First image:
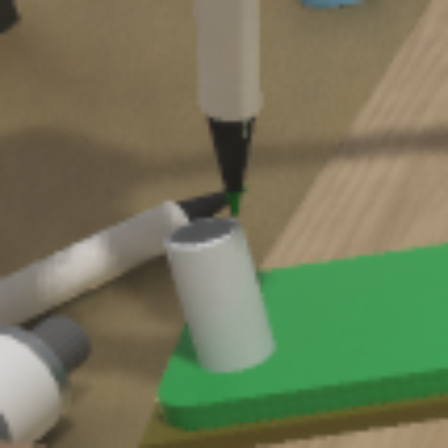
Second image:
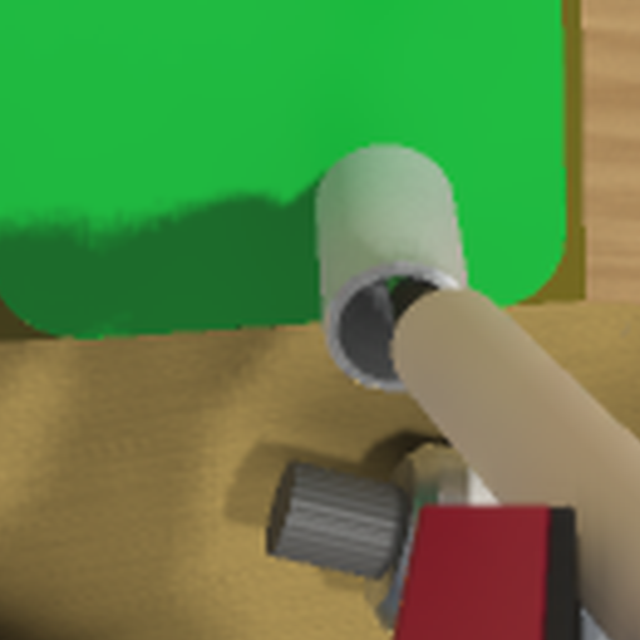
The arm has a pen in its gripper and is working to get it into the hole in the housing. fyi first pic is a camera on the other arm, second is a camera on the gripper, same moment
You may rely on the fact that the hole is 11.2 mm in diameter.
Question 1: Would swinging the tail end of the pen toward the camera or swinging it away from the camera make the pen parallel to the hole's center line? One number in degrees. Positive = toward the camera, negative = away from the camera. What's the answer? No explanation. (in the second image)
-13.7

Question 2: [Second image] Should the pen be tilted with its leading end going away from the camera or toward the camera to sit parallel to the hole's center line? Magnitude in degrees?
toward, 13.7°

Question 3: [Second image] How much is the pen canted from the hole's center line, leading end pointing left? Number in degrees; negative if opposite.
11.0

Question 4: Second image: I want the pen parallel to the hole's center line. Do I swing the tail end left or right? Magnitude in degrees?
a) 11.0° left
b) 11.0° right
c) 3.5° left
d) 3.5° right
a

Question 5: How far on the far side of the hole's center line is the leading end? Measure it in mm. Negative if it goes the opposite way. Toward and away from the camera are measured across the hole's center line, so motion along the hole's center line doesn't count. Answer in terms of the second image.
-6.1

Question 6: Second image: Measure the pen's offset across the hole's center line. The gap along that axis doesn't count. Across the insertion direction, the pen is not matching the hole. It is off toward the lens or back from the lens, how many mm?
Toward the lens, 6.1 mm.

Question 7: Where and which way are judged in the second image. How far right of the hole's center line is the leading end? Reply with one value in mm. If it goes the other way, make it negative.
-0.2

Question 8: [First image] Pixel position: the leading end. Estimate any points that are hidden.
(234, 215)

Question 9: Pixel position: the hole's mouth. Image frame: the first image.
(202, 231)

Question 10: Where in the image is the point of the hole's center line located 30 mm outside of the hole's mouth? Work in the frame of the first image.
(154, 63)

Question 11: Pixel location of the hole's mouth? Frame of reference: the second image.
(400, 329)

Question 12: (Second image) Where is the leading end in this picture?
(392, 281)

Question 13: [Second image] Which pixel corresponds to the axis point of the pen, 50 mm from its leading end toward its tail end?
(553, 457)

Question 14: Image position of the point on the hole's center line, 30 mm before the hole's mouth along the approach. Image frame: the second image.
(423, 520)

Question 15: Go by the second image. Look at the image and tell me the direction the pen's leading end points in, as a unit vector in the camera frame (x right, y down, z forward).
[-0.36, -0.29, 0.89]

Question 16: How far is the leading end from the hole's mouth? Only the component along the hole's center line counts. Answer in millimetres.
1.8 mm

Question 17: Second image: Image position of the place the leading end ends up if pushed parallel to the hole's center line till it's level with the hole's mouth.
(391, 271)

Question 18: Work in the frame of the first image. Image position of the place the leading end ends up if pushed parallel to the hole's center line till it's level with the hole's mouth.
(237, 225)
